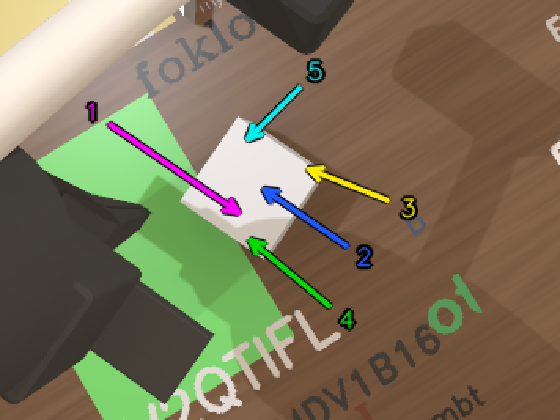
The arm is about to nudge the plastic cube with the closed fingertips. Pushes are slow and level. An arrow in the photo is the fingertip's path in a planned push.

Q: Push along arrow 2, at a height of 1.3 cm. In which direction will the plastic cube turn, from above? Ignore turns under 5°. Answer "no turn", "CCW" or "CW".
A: no turn
